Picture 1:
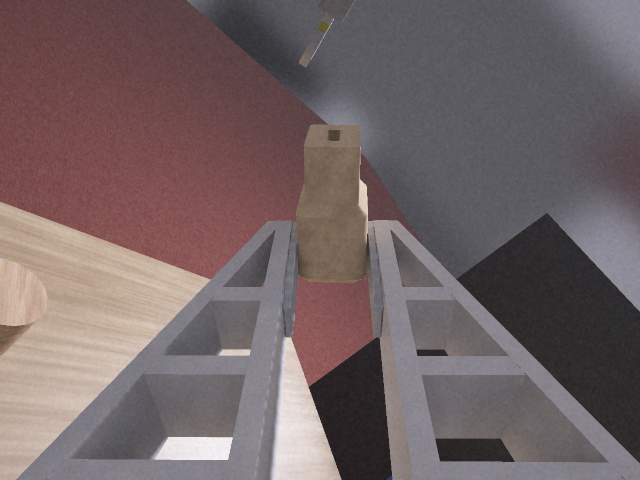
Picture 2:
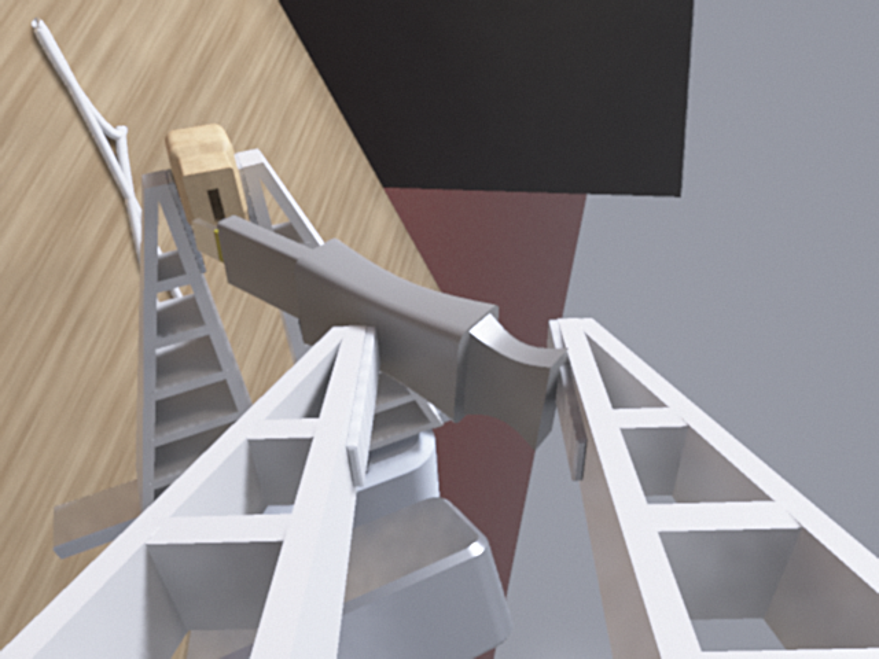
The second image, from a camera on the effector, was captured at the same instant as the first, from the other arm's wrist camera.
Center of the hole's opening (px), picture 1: (333, 135)
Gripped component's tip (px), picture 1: (305, 61)
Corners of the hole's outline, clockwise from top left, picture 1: (328, 129), (340, 129), (339, 140), (326, 140)
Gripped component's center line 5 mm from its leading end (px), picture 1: (322, 30)
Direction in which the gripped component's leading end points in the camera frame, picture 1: [-0.51, 0.68, 0.53]
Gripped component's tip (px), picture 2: (197, 234)
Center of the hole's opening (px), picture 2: (216, 205)
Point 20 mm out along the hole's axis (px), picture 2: (233, 252)
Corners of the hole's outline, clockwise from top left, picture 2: (206, 190), (218, 187), (226, 220), (215, 223)
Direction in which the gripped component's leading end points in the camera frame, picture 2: [-0.82, -0.38, 0.43]
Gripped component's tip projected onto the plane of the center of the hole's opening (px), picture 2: (191, 209)
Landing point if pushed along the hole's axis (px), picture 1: (306, 134)
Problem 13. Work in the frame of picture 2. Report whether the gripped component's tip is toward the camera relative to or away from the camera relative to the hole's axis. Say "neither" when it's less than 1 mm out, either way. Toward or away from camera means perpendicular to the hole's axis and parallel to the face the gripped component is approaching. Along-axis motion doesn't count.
neither
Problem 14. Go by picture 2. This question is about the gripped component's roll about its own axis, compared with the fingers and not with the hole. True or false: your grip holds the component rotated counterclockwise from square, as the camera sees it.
False
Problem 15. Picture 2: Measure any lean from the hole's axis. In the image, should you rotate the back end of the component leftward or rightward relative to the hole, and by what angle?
Leftward, 31.6°
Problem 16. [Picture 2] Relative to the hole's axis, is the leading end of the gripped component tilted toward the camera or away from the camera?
Toward
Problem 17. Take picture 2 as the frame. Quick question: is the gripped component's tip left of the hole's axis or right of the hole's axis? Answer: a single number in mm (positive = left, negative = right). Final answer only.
4
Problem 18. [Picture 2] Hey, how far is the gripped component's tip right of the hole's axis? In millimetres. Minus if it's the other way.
-4
